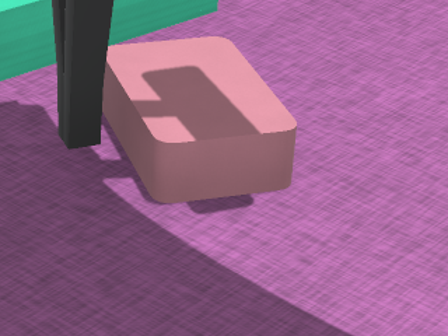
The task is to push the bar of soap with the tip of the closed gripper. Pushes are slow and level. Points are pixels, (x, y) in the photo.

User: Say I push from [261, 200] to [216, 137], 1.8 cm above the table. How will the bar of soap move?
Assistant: It slides along with almost no turn.
